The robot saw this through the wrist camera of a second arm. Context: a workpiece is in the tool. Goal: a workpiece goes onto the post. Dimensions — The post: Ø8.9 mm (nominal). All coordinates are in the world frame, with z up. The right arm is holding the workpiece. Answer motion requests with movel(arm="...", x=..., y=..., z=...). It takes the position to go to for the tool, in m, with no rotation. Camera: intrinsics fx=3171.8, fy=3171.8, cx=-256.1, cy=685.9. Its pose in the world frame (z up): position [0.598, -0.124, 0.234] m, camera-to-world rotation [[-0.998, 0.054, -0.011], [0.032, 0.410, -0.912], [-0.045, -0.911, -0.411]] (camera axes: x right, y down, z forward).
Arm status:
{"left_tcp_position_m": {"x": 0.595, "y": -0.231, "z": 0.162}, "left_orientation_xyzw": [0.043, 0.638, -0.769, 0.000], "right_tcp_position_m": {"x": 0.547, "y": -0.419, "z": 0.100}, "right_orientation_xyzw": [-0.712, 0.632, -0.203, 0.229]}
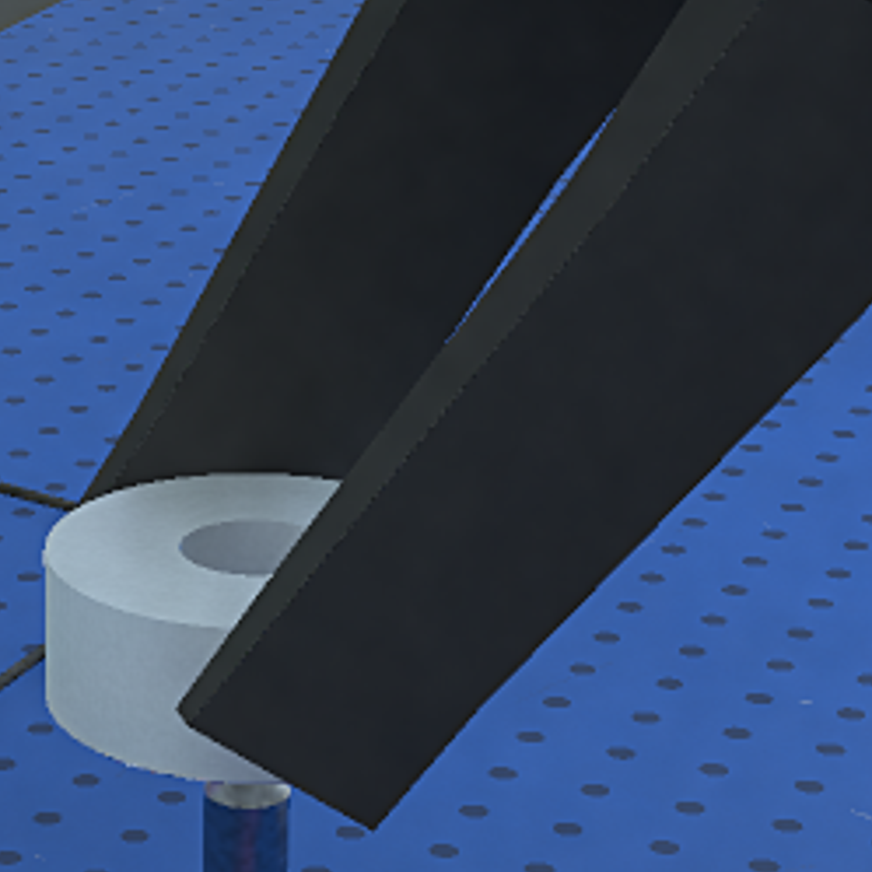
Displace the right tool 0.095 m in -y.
movel(arm="right", x=0.547, y=-0.514, z=0.100)
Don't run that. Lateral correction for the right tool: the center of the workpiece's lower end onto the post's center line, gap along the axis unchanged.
movel(arm="right", x=0.547, y=-0.421, z=0.100)
